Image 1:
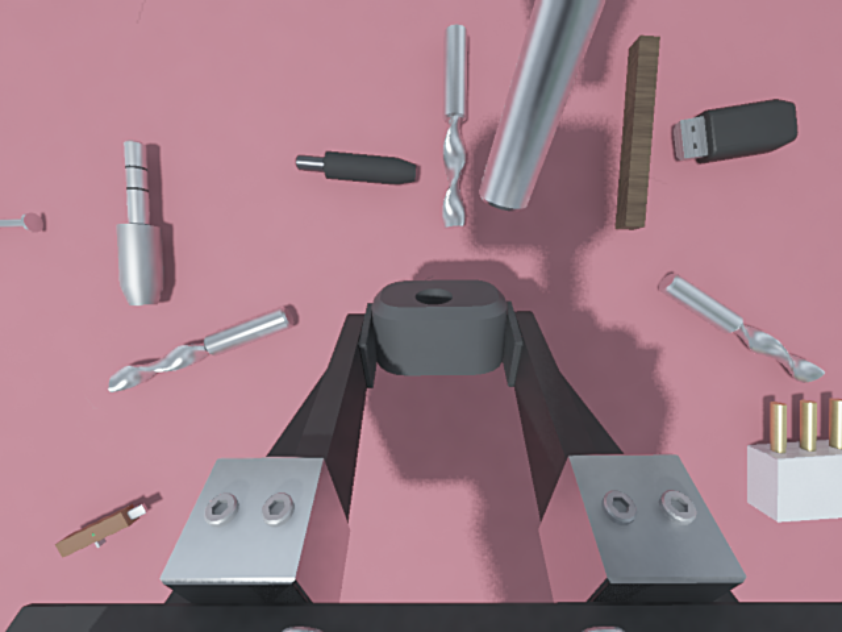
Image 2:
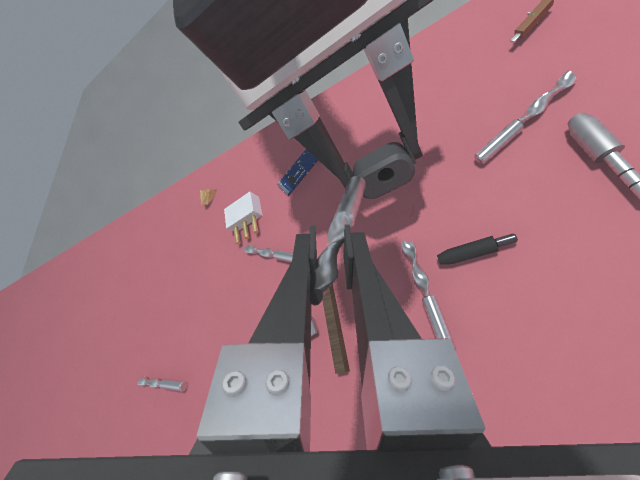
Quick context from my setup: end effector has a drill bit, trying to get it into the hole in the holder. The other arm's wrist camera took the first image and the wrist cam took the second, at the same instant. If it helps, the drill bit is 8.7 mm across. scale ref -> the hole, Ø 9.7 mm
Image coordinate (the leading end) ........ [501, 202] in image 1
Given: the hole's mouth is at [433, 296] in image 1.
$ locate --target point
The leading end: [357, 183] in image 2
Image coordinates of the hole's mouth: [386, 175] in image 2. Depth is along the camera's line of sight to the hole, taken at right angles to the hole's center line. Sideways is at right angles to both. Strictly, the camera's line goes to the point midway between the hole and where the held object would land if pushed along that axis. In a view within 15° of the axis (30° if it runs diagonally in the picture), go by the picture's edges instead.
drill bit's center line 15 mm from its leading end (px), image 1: [533, 108]
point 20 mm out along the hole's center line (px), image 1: [432, 218]
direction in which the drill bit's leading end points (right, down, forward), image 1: [-0.21, 0.78, 0.58]
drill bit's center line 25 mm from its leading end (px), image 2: [347, 212]
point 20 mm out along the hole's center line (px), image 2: [392, 193]
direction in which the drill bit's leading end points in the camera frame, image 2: [0.26, -0.63, 0.74]
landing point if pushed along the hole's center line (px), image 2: [352, 158]
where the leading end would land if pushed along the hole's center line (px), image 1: [491, 335]
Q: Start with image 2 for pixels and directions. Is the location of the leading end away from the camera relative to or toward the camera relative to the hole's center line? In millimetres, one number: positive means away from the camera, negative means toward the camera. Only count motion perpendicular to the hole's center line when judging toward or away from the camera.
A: -17
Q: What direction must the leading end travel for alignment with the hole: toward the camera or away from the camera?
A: away
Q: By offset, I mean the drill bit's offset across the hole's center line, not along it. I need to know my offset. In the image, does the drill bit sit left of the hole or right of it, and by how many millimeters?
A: Left of it, 15 mm
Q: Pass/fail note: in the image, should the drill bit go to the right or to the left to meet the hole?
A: To the right
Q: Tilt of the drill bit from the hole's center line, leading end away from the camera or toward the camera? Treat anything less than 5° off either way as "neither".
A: away
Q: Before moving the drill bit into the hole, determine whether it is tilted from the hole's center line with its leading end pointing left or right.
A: right
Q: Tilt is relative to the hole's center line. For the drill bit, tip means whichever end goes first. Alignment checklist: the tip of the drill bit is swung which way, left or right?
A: right
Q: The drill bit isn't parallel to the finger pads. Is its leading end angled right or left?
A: right
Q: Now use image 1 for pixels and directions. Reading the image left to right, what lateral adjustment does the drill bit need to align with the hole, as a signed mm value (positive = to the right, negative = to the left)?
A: -14 mm
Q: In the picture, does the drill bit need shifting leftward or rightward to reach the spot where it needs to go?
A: It needs shifting leftward.
